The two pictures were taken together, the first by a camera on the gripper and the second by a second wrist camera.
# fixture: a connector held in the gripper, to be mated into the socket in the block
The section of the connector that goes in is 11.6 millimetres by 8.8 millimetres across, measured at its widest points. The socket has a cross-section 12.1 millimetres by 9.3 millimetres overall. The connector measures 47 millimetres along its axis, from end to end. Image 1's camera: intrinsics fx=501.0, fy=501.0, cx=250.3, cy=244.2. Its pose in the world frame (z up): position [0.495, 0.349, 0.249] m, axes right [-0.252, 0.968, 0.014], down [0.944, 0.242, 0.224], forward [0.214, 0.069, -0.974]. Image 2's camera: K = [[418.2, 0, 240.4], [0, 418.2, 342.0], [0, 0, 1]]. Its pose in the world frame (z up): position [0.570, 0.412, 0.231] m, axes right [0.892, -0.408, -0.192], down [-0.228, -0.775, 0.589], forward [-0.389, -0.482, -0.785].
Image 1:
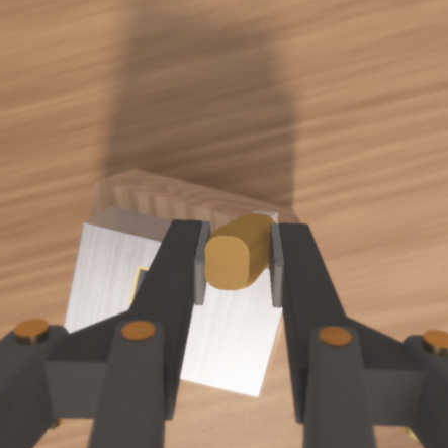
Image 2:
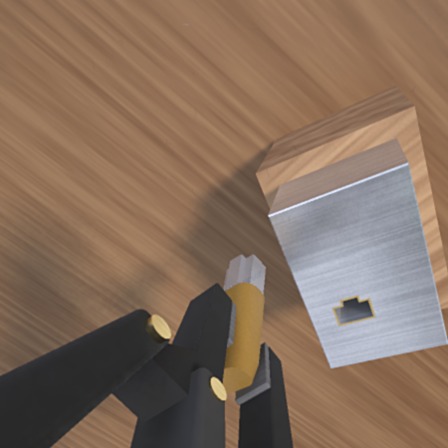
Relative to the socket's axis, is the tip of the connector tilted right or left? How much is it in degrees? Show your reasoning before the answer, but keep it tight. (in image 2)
Tip at (246, 268)
30 mm back along its center line: (237, 332)
If it were straight, that would be at (226, 315)
The difference has a component of 10.4 px right
At about 3.44 px/mm, that's 10.4 / 3.44 = 3.0 mm
Its rear end leans asin(3.0 / 30) = 6° that way, so its tip points left
Answer: Left, 6°

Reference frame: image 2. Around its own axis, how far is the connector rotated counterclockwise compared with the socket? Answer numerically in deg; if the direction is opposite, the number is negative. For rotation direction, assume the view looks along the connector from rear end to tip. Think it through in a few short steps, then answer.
Across its tip, its midline runs from (233, 275) to (259, 260)
Matched to the socket, that would run from (231, 273) to (261, 262)
So it's rolled about 13° counterclockwise
Answer: 13

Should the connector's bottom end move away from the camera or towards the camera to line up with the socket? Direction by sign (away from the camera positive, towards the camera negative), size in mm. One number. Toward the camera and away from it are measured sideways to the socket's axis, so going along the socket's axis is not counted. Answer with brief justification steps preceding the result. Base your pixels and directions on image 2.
Image 2: tip at (246, 268), socket at (353, 312)
Image 1: tip at (266, 231), socket at (146, 289)
Let g be the gap along the axis, d the offset away from image 2's camera, and s the offset to the right in image 2
s ≈ -39.2 mm
In image 2 it looks -17.0 mm out along the axis: 0.53 g + 0.82 d + 0.2 s = -17.0
In image 1 it looks 21.1 mm across the axis (right is positive): -0.98 d - 0.17 s = 21.1
Solving: g = 5.5 mm, d = -14.7 mm
Answer: 14.7

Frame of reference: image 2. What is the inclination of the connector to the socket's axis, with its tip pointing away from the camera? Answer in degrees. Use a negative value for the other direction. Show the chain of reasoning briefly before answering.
Tip at (246, 268)
30 mm back along its center line: (237, 332)
If it were straight, that would be at (226, 315)
The difference has a component of 16.8 px away from the camera
At about 2.85 px/mm, that's 16.8 / 2.85 = 5.9 mm
Its rear end leans asin(5.9 / 30) = 11° that way, so its tip points towards the camera
Answer: -11
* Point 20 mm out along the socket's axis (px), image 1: (133, 311)
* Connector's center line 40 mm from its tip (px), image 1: (234, 256)
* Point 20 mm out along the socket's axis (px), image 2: (355, 345)
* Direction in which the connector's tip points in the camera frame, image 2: [0.10, -0.75, 0.66]
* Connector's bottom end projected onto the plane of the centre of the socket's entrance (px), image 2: (248, 261)
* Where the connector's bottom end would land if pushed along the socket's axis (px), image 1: (265, 227)

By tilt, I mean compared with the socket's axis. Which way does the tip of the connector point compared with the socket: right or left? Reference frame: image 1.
Right
